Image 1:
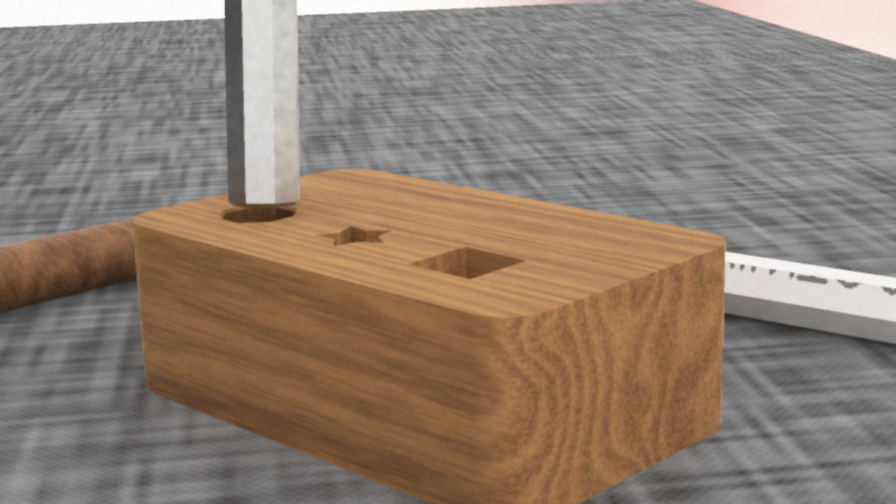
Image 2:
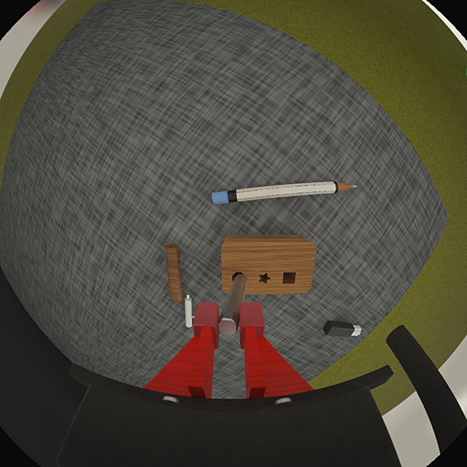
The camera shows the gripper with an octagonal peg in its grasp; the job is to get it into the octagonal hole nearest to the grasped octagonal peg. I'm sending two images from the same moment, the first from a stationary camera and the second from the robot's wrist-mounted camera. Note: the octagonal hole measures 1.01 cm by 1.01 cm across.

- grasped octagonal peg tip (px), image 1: (264, 204)
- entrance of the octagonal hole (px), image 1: (257, 213)
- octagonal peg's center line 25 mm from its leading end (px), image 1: (261, 28)
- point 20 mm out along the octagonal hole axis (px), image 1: (249, 76)
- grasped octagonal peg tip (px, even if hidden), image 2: (241, 279)
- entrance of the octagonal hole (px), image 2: (238, 278)
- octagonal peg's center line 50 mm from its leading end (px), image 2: (232, 309)
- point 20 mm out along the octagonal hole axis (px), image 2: (237, 290)
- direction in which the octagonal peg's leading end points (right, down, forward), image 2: [0.14, -0.11, 0.98]
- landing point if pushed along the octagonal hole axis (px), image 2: (241, 278)
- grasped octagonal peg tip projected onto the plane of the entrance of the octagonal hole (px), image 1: (265, 215)
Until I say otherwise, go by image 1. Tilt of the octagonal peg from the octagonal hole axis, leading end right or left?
left
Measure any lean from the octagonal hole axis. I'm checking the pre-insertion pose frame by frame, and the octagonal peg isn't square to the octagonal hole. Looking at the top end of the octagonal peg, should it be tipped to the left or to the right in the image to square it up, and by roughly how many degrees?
To the left, about 2°
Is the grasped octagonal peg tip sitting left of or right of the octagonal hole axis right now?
right
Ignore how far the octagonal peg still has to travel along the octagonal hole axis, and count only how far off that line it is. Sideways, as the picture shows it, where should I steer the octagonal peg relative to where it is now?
Further left
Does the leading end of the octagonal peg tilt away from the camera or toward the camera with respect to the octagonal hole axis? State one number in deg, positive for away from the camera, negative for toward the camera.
-7
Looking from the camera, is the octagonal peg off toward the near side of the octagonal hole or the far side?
Near side
